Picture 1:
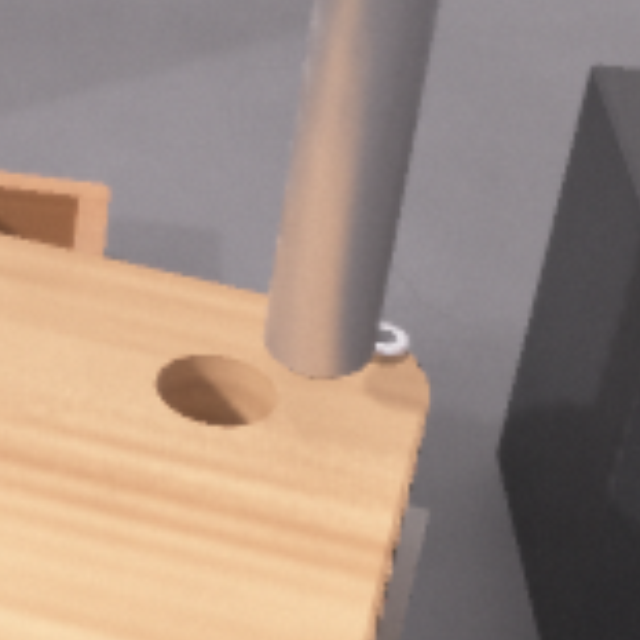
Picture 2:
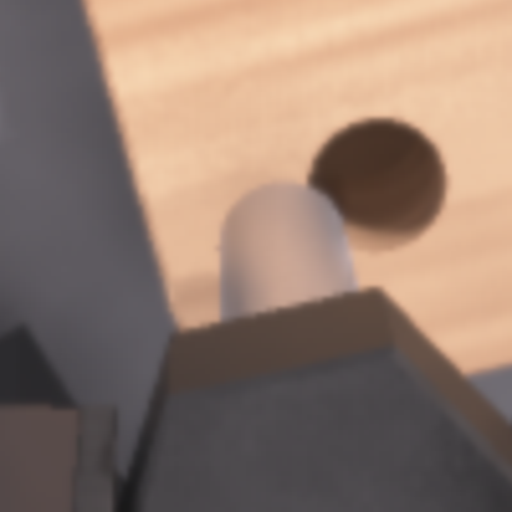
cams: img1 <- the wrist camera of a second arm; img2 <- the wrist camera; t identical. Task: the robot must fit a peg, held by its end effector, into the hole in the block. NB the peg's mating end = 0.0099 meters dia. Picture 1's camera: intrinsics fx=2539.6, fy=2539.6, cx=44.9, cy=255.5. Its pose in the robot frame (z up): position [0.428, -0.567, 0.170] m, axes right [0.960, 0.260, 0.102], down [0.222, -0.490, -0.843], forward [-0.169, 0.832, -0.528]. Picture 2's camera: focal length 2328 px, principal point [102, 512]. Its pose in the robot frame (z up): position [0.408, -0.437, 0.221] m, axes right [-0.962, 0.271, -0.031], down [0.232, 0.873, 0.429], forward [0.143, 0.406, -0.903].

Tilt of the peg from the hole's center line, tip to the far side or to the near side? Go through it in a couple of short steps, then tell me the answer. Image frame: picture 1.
Tip at [316, 354]
30 mm back along its center line: [365, 65]
If it were straight, that would be at [374, 53]
The difference has a component of 12.4 px to the near side
At about 5.47 px/mm, that's 12.4 / 5.47 = 2.3 mm
Its rear end leans asin(2.3 / 30) = 4° that way, so its tip points to the far side
Answer: far side
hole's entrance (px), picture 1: [216, 389]
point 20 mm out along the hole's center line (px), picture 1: [249, 199]
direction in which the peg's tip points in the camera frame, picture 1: [-0.07, 0.81, 0.59]
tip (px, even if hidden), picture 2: [281, 240]
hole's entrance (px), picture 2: [377, 185]
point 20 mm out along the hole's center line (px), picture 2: [398, 269]
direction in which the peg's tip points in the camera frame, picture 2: [0.04, -0.36, 0.93]
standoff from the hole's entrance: 5.8 mm
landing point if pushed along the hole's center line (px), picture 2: [279, 216]
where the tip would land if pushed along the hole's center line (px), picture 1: [306, 408]

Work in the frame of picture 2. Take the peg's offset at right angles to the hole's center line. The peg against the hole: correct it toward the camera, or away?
toward the camera

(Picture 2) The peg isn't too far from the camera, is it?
Yes, it is.
